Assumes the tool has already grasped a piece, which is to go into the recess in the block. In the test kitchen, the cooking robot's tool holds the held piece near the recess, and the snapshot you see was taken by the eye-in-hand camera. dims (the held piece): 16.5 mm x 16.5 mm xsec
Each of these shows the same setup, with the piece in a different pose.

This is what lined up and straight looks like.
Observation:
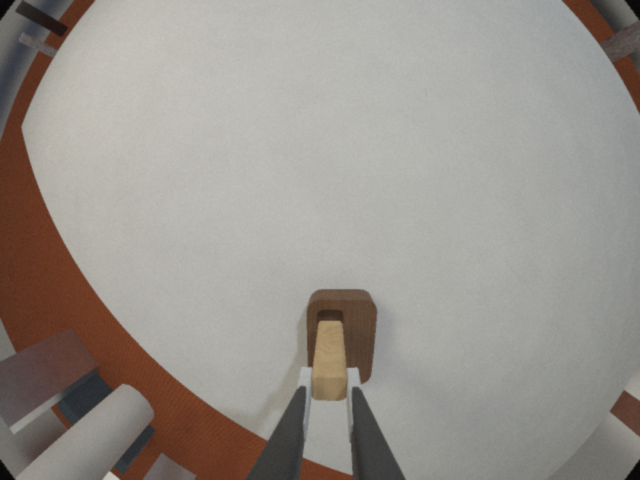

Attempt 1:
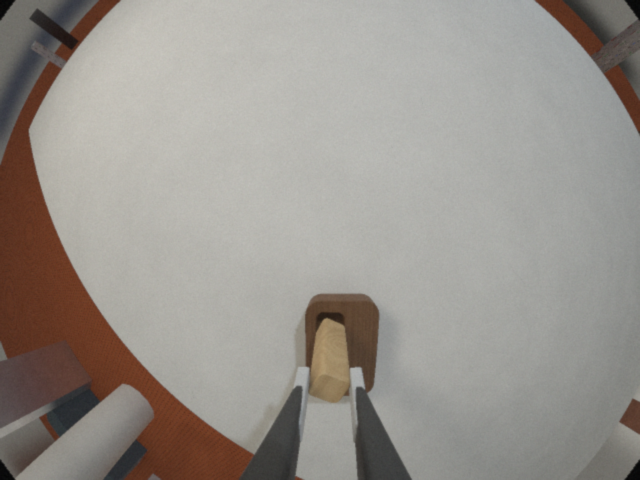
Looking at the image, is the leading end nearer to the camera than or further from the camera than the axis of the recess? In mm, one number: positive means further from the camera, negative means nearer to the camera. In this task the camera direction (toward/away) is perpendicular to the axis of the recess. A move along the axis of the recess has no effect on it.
+2

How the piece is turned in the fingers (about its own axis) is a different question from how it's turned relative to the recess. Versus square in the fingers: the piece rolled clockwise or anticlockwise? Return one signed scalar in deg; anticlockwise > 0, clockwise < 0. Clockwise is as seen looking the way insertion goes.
-25.5

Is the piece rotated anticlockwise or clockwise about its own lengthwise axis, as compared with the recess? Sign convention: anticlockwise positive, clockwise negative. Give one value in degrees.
-25.5

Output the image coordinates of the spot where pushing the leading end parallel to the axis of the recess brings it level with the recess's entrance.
(330, 328)

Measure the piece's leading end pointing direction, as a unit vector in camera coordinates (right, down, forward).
[0.05, -0.09, 0.99]

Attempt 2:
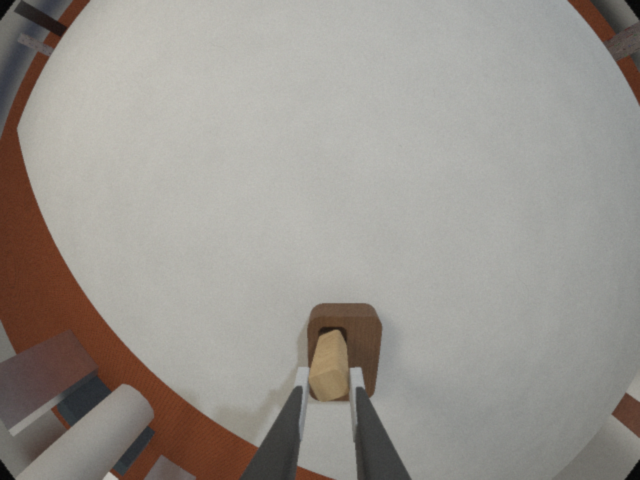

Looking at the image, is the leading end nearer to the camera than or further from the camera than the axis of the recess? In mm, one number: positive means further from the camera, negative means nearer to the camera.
+2

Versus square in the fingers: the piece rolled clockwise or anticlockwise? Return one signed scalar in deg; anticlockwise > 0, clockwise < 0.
+24.4

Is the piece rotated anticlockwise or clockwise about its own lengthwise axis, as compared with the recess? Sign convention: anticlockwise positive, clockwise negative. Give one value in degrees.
+24.5

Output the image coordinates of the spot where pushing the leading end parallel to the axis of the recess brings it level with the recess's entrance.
(332, 341)

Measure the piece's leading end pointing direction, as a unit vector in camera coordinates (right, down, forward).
[0.08, 0.08, 0.99]

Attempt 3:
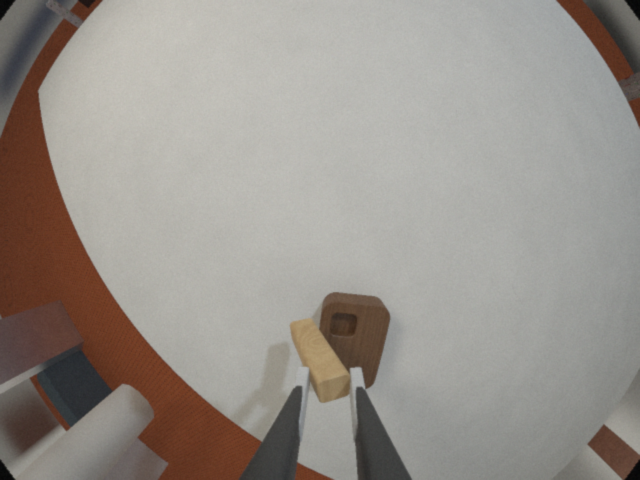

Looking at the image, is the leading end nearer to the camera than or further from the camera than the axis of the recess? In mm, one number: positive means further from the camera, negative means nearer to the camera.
-3

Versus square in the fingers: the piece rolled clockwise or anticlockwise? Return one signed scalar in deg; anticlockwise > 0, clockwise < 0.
+5.0

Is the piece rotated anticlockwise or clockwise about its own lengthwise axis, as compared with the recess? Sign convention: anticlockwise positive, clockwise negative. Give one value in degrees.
+12.5

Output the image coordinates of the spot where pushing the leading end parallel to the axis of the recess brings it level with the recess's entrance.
(304, 319)

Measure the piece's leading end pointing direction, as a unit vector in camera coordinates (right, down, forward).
[-0.30, -0.13, 0.94]

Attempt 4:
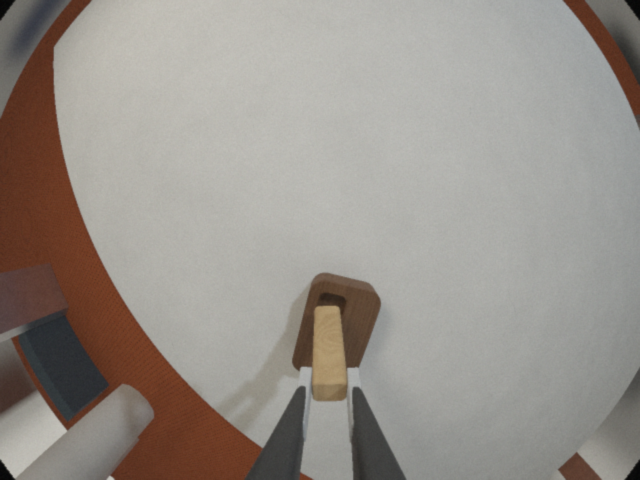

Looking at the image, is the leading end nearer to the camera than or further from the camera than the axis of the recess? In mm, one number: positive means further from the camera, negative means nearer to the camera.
+2

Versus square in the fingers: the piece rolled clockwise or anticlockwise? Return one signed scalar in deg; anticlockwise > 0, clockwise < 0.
-0.4

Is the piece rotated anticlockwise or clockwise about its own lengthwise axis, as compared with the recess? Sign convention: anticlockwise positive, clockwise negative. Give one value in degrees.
+13.9

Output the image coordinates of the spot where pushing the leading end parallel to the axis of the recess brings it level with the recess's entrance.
(327, 309)

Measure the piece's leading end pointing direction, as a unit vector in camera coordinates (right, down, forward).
[0.00, -0.33, 0.94]
